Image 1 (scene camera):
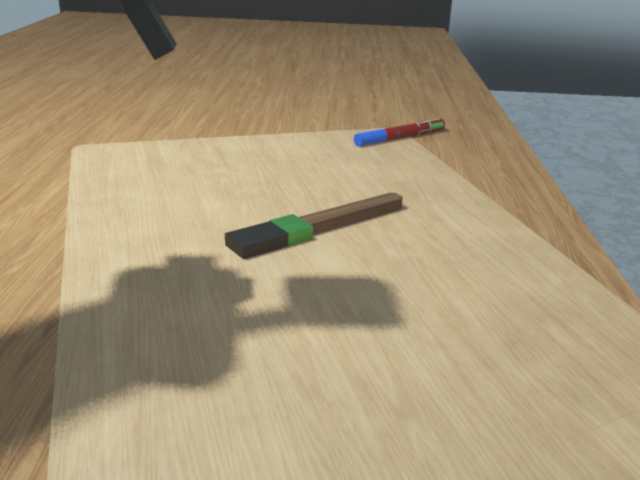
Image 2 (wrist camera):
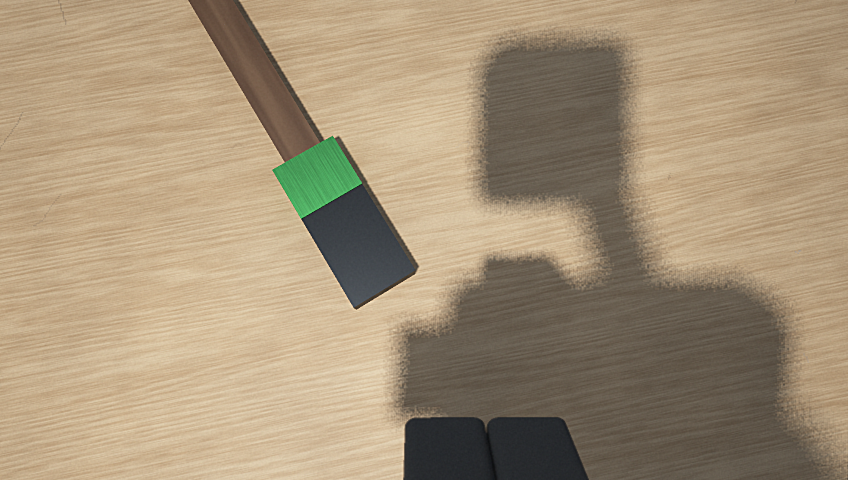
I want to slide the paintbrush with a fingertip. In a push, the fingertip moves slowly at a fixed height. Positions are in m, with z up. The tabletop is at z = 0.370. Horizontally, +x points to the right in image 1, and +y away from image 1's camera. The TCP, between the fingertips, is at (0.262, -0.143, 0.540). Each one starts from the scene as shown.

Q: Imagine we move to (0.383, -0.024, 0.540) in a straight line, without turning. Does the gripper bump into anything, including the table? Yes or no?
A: No

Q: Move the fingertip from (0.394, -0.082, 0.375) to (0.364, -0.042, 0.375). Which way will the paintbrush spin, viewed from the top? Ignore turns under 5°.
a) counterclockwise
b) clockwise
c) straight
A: a

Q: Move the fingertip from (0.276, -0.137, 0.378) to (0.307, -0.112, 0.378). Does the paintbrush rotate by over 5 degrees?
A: No

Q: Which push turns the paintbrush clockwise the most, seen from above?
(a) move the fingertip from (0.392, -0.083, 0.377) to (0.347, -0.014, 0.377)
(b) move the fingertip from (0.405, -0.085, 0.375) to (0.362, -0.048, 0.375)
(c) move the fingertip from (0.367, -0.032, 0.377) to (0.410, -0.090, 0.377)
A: (c)
